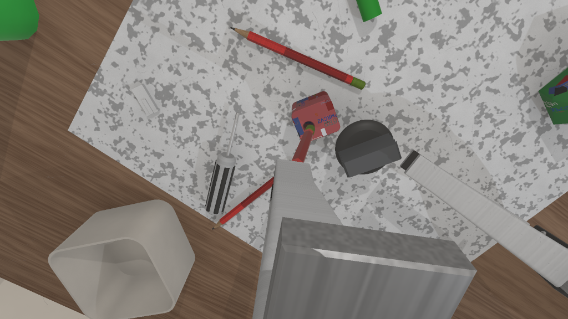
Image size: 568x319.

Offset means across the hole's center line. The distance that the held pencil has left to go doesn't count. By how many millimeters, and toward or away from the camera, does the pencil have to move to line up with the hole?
1.6 mm away from the camera.
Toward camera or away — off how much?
1.6 mm toward the camera.
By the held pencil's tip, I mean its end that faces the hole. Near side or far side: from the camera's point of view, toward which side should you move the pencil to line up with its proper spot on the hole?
Far side
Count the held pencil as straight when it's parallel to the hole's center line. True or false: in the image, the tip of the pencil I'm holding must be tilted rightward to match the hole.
False
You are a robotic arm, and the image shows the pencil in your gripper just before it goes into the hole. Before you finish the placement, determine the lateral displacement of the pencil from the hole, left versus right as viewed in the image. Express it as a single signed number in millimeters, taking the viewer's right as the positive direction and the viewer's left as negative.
+1.4 mm
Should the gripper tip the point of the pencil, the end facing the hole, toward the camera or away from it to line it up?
Toward the camera
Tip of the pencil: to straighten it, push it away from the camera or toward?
Toward
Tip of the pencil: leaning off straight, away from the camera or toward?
Away
